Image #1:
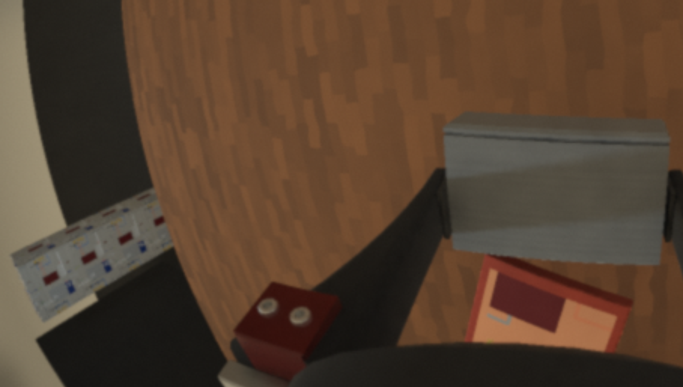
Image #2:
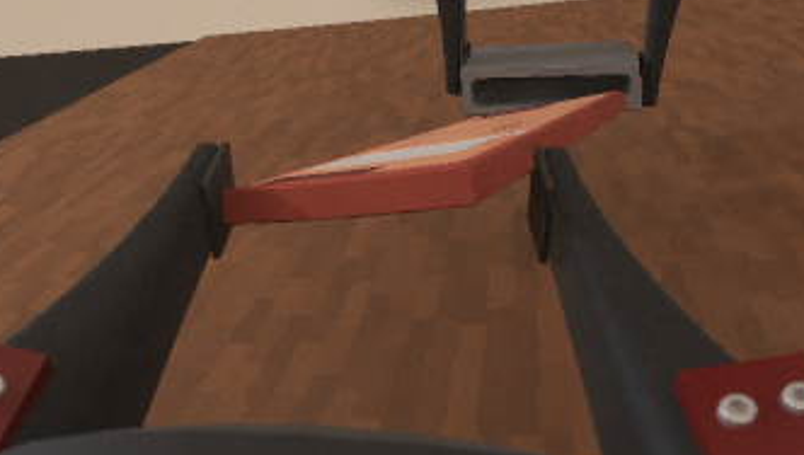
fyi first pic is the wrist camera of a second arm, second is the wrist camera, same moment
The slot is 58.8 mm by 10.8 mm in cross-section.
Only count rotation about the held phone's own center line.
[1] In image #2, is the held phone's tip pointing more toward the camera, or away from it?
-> Away
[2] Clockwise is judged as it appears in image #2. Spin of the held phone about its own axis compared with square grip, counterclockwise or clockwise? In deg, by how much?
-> Counterclockwise, 12.1°
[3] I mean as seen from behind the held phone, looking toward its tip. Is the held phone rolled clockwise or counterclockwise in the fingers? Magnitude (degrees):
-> Counterclockwise, 12.1°
